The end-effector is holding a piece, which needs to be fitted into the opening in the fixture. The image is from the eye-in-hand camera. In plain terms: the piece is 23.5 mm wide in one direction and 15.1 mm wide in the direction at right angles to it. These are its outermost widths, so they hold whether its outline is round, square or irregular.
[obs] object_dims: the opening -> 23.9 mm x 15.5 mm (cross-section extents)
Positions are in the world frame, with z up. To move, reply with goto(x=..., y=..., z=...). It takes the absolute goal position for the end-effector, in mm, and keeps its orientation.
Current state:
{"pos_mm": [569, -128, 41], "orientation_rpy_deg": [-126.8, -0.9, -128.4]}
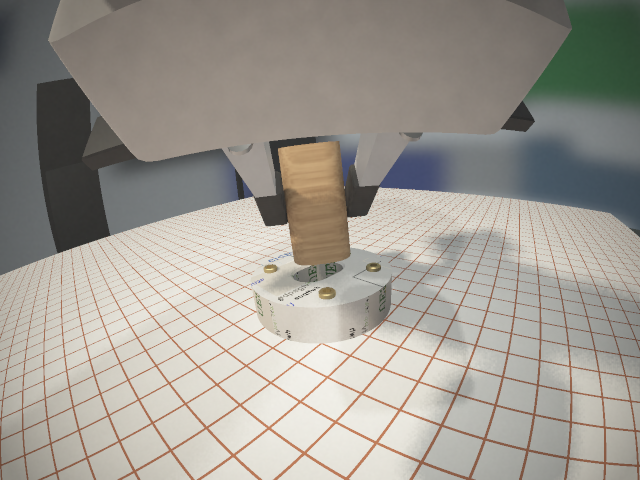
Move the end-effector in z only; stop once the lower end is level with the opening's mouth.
goto(x=569, y=-128, z=34)
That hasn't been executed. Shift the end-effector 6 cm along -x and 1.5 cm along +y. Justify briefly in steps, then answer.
Now at [569, -128, 41]
Move by [-60, 15, 0]
x: 569 - 60 = 509
y: -128 + 15 = -113
z: 41 + 0 = 41
So: goto(x=509, y=-113, z=41)
